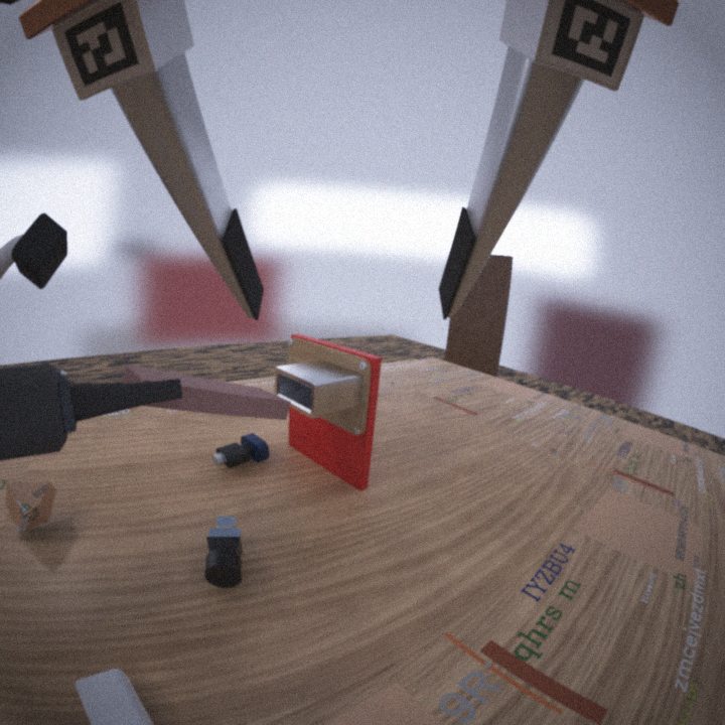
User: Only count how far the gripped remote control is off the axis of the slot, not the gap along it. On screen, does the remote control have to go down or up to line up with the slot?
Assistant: Up
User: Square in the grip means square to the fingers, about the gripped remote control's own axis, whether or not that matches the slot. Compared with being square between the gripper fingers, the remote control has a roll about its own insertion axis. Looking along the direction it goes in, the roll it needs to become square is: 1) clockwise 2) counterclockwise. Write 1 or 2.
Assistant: 2
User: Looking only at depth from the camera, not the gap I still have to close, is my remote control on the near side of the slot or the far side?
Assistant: It's on the far side.
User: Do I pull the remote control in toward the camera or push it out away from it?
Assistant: Pull it in toward the camera, 12 mm.
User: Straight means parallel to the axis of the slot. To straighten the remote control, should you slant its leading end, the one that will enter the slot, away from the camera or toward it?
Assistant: toward
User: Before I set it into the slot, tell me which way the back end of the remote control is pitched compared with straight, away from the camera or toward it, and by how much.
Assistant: Toward the camera by 13°
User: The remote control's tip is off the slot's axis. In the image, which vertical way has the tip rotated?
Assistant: Down
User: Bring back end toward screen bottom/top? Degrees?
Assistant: Toward screen bottom, 15°
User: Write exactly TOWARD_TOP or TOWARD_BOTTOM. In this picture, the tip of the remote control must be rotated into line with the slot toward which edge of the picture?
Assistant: TOWARD_TOP
